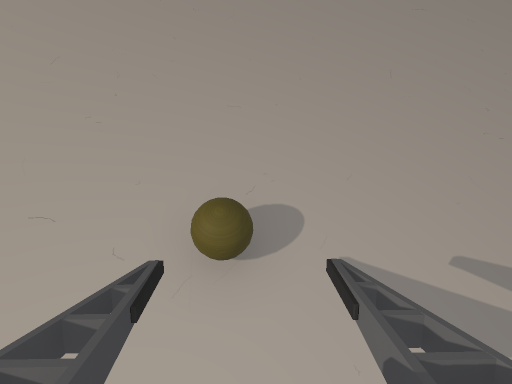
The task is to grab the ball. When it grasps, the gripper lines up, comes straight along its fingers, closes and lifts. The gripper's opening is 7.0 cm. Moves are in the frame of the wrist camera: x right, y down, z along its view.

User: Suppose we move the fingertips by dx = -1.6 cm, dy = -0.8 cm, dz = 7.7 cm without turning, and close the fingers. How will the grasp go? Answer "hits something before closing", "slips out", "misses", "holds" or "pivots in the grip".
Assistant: holds

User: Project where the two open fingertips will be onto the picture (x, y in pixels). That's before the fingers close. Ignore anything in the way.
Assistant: (171, 229) and (278, 228)
